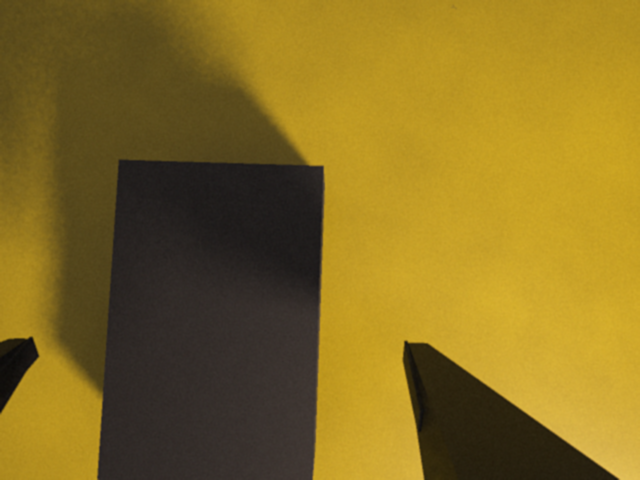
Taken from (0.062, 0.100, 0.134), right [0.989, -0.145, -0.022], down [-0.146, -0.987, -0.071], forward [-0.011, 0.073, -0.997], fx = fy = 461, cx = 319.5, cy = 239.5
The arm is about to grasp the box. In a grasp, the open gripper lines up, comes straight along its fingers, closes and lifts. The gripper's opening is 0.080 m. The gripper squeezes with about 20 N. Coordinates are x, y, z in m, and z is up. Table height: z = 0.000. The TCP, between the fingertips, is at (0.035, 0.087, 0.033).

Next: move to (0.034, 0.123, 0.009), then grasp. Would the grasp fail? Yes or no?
No

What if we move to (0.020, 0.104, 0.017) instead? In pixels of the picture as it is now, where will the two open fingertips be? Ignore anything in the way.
(11, 279) and (321, 281)

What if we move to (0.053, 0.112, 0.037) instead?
(93, 223) and (469, 225)
